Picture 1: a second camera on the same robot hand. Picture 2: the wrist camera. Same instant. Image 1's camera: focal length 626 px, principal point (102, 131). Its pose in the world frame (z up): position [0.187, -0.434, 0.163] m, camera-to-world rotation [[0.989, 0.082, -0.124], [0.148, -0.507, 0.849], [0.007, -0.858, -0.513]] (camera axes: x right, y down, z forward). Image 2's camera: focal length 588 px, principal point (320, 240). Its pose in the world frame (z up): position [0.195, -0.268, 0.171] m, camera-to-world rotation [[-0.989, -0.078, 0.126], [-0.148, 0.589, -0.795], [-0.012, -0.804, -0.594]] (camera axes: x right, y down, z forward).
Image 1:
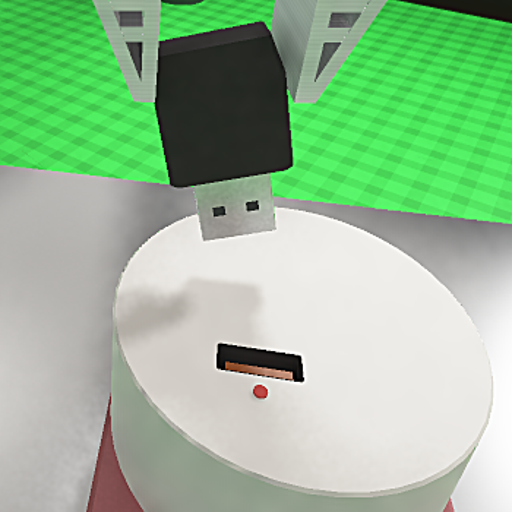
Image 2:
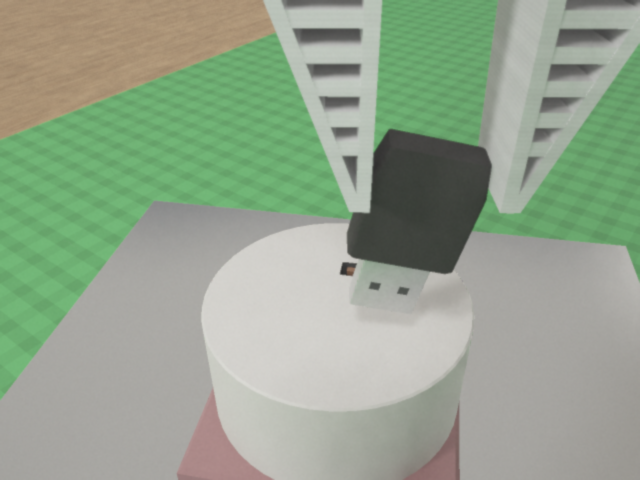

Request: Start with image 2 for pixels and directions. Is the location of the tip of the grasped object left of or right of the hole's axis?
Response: Right
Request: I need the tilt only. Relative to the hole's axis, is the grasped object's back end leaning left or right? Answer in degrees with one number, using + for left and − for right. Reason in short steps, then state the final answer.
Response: Tip at (379, 301)
30 mm back along its center line: (431, 168)
If it were straight, that would be at (389, 161)
The difference has a component of 42.7 px right
At about 6.4 px/mm, that's 42.7 / 6.4 = 6.7 mm
Its back end leans asin(6.7 / 30) = 13° that way, so its tip points left
Final answer: -13
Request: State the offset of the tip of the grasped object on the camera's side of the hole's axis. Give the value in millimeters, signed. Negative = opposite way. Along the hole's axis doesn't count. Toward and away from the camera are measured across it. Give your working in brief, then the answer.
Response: Image 2: tip at (379, 301), hole at (367, 271)
Image 1: tip at (237, 228), hole at (259, 362)
Let g be the gap along the axis, d the offset away from image 2's camera, and s the offset to the right in image 2
s ≈ 2.8 mm
In image 2 it looks -5.6 mm out along the axis: 0.77 g + 0.63 d - 0.01 s = -5.6
In image 1 it looks 19.5 mm out along the axis: 0.65 g - 0.73 d - 0.19 s = 19.5
Solving: g = 8.8 mm, d = -19.6 mm
Final answer: 19.6
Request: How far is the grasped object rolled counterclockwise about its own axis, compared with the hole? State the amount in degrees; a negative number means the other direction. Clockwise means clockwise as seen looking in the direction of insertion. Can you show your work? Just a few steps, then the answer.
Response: Across its tip, its midline runs from (348, 296) to (410, 306)
Matched to the hole, that would run from (349, 292) to (410, 310)
So it's rolled about 10° counterclockwise
Final answer: 10
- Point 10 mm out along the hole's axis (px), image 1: (269, 313)
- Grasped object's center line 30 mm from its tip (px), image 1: (214, 64)
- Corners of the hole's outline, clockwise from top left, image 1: (217, 342), (301, 355), (304, 383), (216, 368)
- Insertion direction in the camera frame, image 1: [-0.01, 0.86, 0.51]
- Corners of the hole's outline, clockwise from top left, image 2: (342, 261), (396, 267), (394, 281), (339, 274)
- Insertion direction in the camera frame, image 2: [0.01, 0.80, 0.59]
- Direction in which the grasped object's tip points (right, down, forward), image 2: [-0.21, 0.76, 0.62]
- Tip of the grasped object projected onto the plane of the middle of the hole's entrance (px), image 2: (377, 334)
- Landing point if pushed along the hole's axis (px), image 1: (231, 267)
